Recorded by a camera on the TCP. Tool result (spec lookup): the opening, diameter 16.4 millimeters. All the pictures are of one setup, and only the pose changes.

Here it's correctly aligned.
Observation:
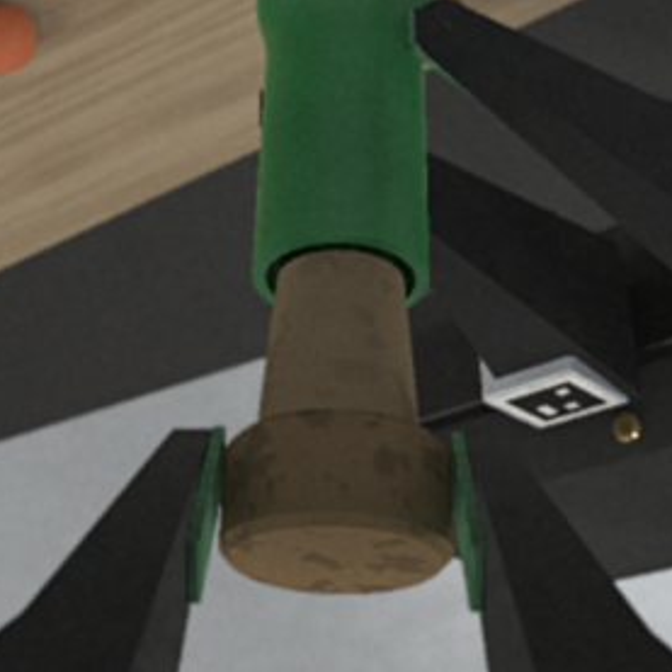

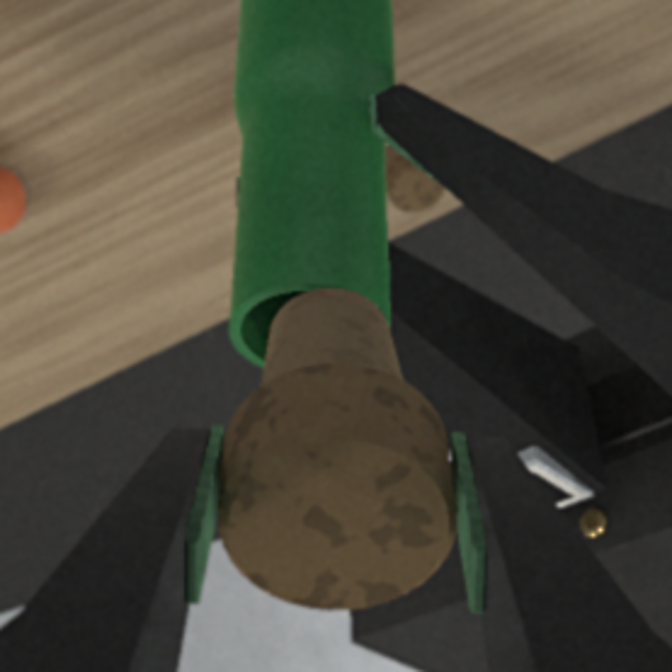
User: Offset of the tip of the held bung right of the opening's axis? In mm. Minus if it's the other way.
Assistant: +2.3
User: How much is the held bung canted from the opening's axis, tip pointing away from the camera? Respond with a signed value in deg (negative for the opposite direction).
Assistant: +20
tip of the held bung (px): x=329, y=339
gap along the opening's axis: 4.5 mm

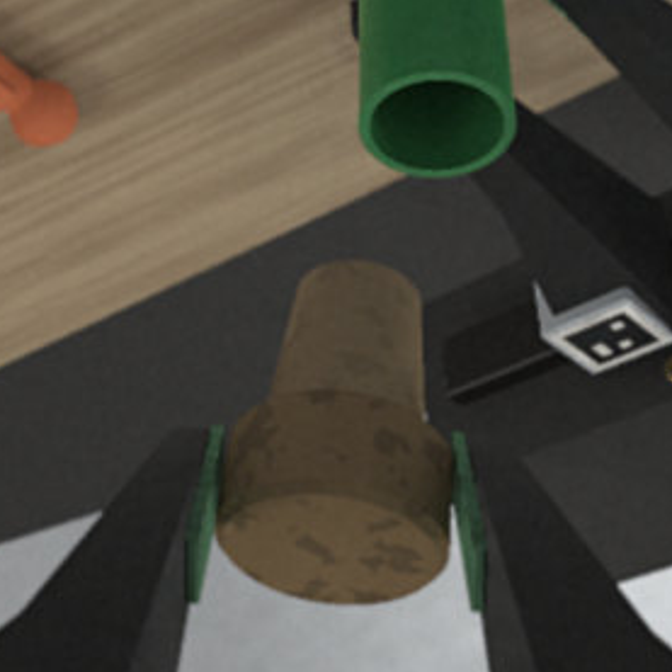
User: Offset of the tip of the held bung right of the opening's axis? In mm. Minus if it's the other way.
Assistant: -9.4
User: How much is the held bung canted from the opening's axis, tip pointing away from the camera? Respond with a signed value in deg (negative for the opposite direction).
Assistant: +4
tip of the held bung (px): x=358, y=300
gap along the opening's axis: 24.7 mm

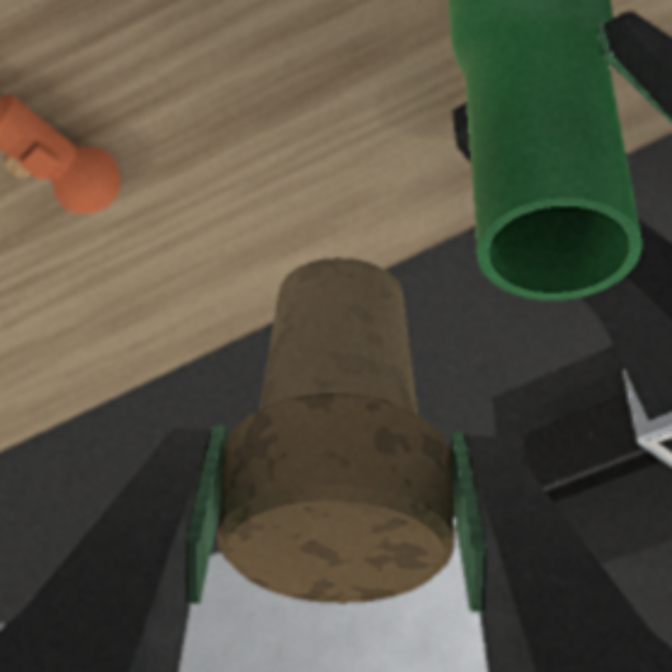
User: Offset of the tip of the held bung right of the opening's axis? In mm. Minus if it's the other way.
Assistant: -24.9
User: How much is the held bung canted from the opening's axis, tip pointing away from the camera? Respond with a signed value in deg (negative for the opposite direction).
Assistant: 0
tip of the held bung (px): x=340, y=296
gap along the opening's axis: 11.4 mm

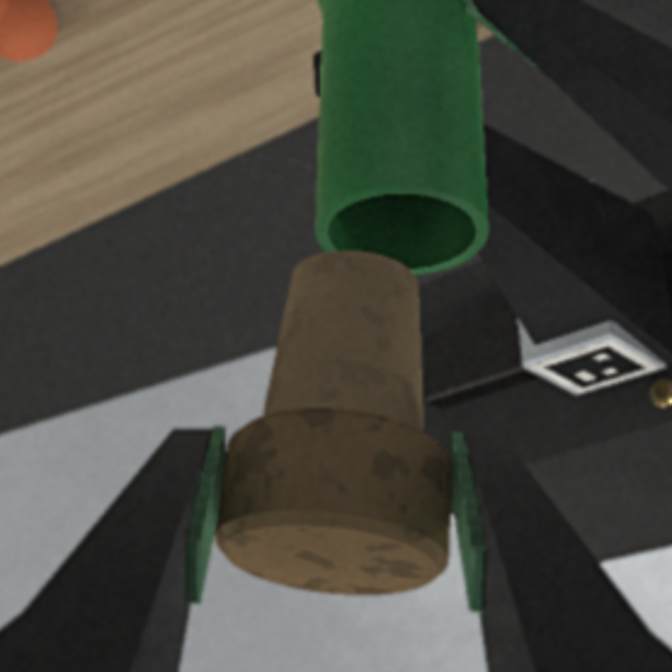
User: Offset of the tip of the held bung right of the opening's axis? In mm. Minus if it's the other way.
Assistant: -5.1
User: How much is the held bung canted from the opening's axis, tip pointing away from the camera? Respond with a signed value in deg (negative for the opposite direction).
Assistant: 0
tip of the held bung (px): x=355, y=282
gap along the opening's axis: 6.3 mm

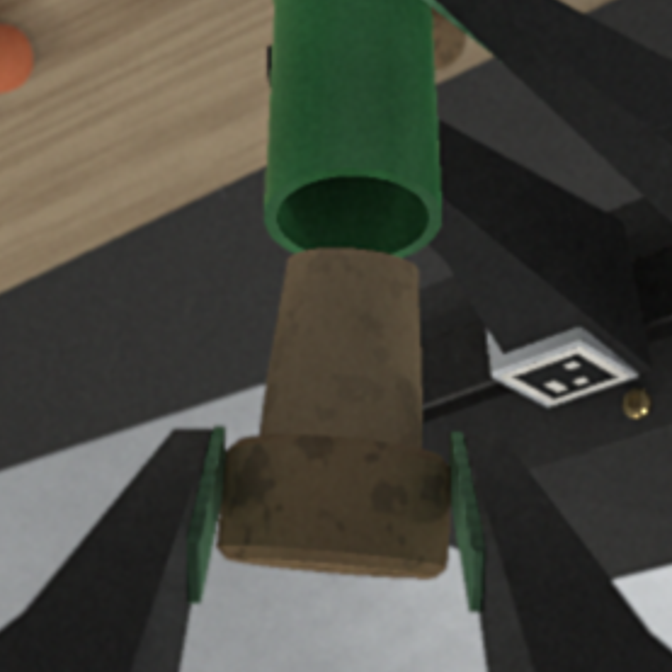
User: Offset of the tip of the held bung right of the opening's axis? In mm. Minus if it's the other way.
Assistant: 0.0
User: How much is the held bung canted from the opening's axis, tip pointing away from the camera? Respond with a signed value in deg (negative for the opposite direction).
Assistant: -17
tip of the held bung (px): x=352, y=266
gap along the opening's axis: 5.8 mm

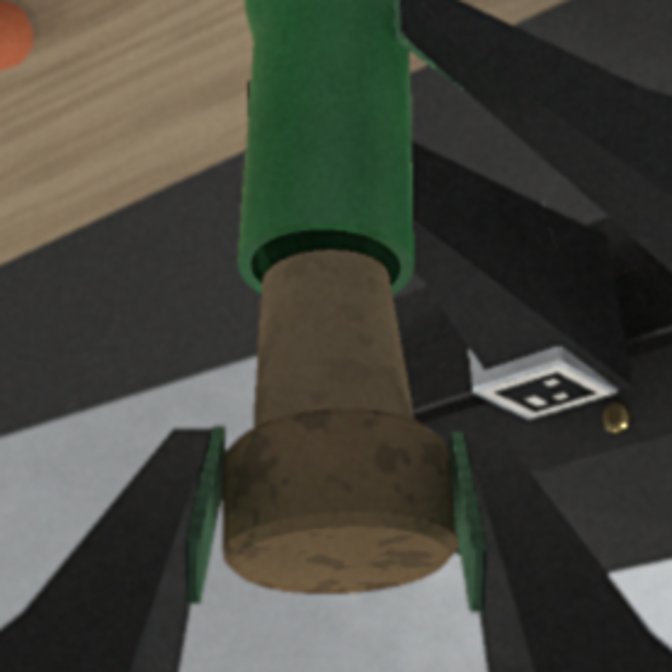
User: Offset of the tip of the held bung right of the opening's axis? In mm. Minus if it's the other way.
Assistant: +0.1
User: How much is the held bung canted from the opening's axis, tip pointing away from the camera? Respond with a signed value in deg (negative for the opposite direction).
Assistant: 0
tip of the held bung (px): x=325, y=281
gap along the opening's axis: 1.7 mm

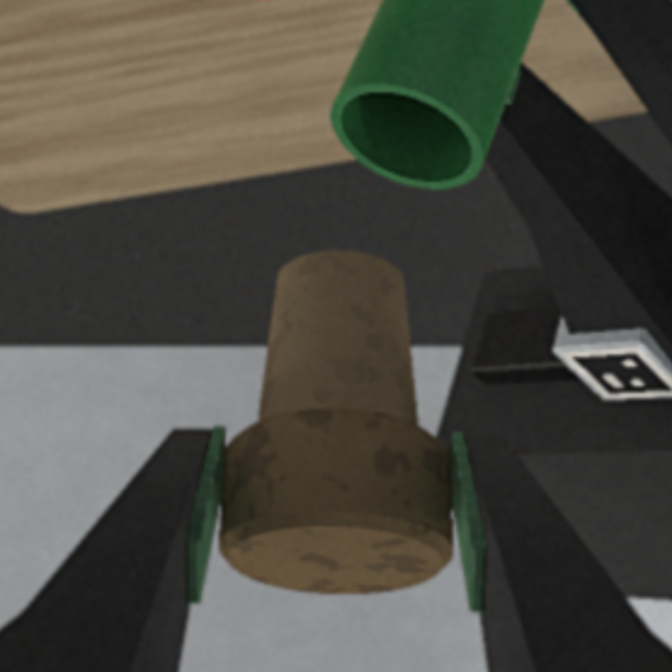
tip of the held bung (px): x=340, y=282
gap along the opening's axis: 22.2 mm
